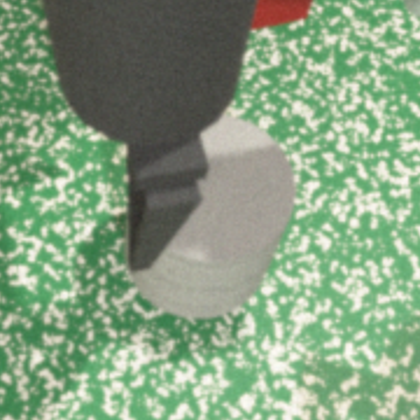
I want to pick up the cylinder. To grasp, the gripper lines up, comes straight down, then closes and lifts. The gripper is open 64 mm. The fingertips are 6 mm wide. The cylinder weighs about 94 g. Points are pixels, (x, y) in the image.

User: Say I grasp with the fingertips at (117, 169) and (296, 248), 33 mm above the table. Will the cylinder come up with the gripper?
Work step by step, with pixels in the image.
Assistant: Way in: clear.
The fingers overlap it by 16 mm from their tips.
Width at the pads: 51 mm
Once gripped, the pads press on it head-on.
Weight: about 94 g
Center of mass: (203, 220), 0 mm horizontally from the middle of where it's gripped
The pads can hold that.
Answer: Yes
